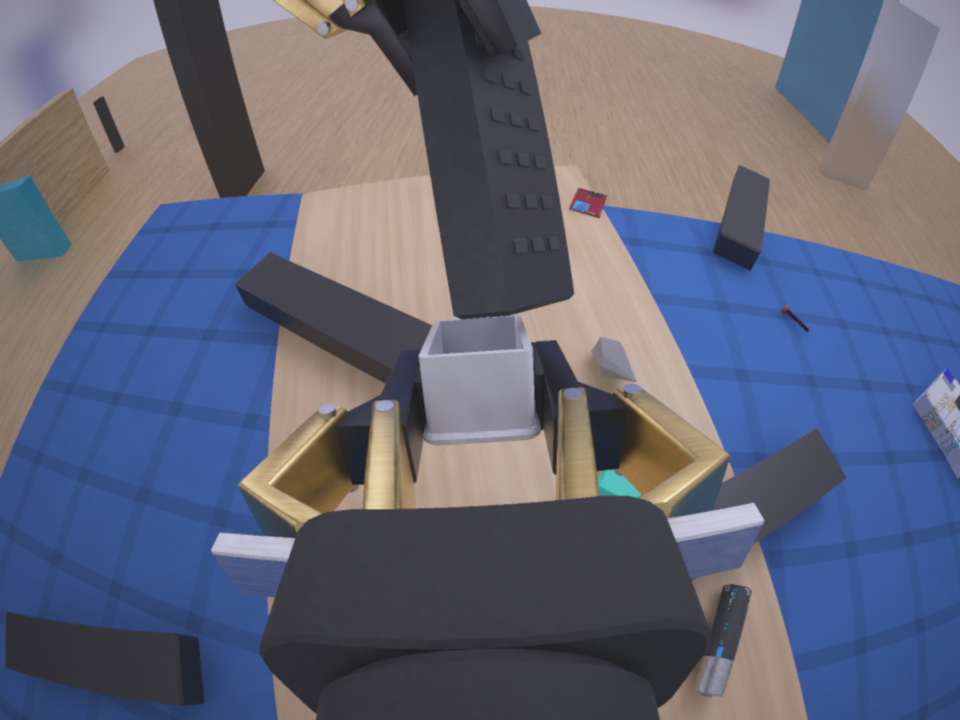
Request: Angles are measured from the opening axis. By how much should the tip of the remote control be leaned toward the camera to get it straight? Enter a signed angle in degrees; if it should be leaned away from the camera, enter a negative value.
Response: -7°

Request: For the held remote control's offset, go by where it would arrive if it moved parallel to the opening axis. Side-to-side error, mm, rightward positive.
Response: 12.3 mm

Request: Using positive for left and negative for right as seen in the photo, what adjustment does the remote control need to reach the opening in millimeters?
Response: +12.3 mm

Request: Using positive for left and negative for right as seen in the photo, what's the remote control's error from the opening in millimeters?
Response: -12.3 mm

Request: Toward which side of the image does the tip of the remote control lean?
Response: Right

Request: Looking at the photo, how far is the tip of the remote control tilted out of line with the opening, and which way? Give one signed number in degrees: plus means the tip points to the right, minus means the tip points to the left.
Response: 5°
